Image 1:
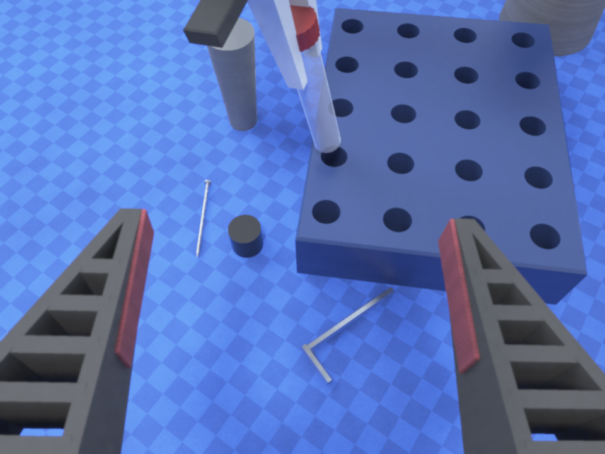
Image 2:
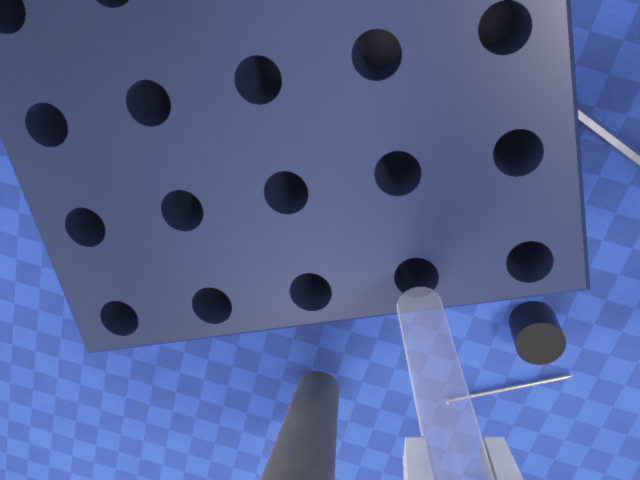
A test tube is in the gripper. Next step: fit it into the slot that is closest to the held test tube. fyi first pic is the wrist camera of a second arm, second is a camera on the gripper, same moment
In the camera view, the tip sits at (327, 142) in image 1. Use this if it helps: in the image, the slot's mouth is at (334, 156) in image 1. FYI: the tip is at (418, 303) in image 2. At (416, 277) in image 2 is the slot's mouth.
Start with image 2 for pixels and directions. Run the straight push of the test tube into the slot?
No. Swing the test tube's rear end 7.3° left and 9.2° towards the camera, pivoting on its tip. Move the test tube 3.6 mm towards the camera. Then slide it straight in.
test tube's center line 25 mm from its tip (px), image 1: (319, 112)
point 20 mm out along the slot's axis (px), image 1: (335, 131)
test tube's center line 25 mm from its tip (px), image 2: (431, 357)
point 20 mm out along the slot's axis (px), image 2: (417, 307)
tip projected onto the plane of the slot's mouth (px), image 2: (418, 287)
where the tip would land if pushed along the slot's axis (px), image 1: (327, 155)
